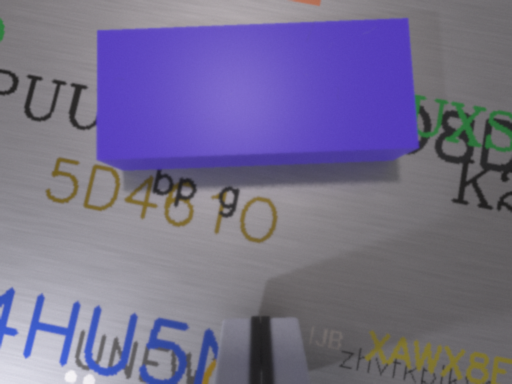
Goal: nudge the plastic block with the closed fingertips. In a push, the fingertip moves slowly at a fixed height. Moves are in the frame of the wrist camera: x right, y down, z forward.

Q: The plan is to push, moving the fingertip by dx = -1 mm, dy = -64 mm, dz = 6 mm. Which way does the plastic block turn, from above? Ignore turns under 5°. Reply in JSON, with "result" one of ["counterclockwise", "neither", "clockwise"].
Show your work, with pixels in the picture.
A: The push goes from (261, 352) to (256, 121).
In the picture, it goes mostly up.
The center of mass is at (255, 99).
The push's line passes through the center of mass.
Pushing up, through the center of mass, slides it with almost no turn.
Answer: {"result": "neither"}

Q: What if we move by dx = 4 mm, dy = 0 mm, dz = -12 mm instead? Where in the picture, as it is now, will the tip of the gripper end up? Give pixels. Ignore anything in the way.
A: (278, 374)

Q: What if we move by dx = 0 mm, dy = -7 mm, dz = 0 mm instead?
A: (261, 327)
